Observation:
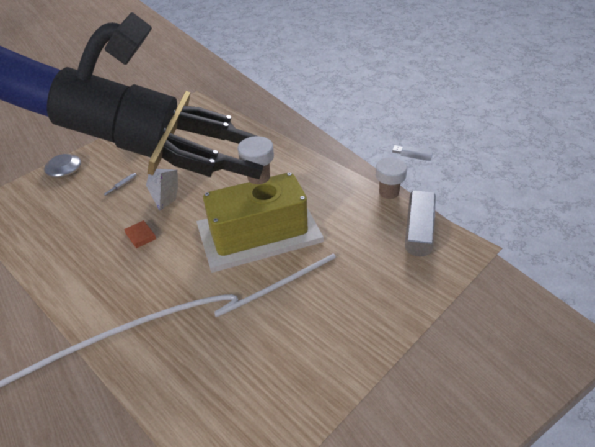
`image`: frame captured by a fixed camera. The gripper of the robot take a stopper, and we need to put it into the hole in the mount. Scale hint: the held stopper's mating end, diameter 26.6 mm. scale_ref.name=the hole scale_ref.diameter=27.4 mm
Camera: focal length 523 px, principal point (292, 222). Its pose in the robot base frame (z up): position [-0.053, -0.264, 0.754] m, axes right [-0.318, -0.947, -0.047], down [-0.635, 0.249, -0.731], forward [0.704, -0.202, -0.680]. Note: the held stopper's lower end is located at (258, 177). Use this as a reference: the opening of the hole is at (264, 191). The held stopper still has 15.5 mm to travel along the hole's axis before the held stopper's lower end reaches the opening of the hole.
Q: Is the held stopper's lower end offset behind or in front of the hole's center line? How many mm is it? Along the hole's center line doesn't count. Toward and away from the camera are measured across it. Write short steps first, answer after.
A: Bottom at (258, 177), hole at (264, 191)
Gap along the axis ≈ 15.5 mm
Pushed straight in, it lands at (260, 188)
Its miss has a component of 4.1 px away from the viewer
Scale that way ≈ 0.57 px/mm
Offset = 4.1 / 0.57 = 7.2 mm
=> behind, 7.2 mm

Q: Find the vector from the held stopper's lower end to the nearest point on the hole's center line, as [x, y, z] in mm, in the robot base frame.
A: [-8.0, -2.7, 0.0]

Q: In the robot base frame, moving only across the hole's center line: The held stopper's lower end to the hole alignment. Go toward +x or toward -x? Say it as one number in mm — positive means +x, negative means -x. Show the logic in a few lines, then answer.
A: Move to the right ≈ 4.3 mm, along [-0.21, -0.98, 0.00]
Move away from the viewer ≈ -7.3 mm, along [0.98, -0.21, 0.00]
x: 4.3 × -0.21 + -7.3 × 0.98 = -8.1 mm
=> -8.1

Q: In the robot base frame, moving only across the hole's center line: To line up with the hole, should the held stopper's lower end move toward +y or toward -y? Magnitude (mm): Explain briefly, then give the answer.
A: Move to the right ≈ 4.3 mm, along [-0.21, -0.98, 0.00]
Move away from the viewer ≈ -7.3 mm, along [0.98, -0.21, 0.00]
y: 4.3 × -0.98 + -7.3 × -0.21 = -2.7 mm
=> -y, 2.7 mm

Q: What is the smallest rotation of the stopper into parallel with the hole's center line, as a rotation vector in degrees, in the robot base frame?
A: [0, 0, 0]

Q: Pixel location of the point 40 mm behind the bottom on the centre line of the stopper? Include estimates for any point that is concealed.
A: (255, 146)

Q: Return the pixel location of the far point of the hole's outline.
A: (263, 184)

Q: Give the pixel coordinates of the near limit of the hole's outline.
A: (265, 199)

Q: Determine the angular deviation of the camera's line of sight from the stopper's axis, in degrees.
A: 52°

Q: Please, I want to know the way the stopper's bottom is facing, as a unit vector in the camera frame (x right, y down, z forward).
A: [0.05, 0.73, 0.68]
